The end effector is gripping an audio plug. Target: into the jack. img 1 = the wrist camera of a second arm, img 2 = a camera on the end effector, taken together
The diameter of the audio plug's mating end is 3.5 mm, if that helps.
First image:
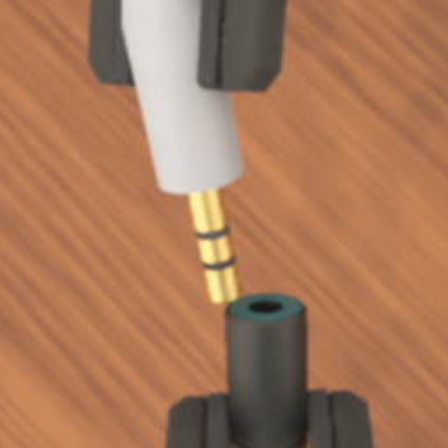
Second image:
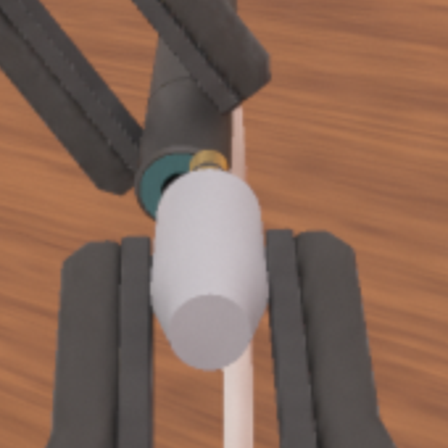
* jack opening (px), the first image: (265, 307)
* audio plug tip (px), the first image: (226, 298)
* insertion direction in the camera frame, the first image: [0.02, 0.92, 0.39]
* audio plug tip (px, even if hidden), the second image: (208, 166)
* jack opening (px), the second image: (181, 190)
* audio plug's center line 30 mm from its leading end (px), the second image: (209, 294)
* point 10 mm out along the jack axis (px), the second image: (176, 246)
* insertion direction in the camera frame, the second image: [0.01, -0.44, 0.90]
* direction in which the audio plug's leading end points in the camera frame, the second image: [-0.03, -0.27, 0.96]
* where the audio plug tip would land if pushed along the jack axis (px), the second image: (209, 159)
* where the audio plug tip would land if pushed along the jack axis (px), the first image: (227, 311)

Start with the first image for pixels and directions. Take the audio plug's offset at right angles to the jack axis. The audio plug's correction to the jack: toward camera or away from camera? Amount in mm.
Away from camera, 0.8 mm.

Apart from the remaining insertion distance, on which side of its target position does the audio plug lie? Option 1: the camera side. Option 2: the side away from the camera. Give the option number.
1

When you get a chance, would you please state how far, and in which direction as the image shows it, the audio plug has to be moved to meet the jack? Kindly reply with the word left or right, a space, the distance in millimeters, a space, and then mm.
right 4.1 mm

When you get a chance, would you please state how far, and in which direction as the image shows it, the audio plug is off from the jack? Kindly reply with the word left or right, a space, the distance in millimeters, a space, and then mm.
left 4.1 mm

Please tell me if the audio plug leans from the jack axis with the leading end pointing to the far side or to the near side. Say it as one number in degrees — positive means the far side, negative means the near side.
6

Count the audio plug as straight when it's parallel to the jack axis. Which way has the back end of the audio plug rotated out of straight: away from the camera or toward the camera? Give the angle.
Toward the camera, 6°

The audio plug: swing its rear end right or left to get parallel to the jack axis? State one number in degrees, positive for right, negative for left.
8

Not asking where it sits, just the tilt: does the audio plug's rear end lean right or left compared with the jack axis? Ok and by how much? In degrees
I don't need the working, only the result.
left, 8°

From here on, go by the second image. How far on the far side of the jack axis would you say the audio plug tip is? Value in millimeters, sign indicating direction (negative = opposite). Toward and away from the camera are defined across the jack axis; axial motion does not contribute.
-3.6
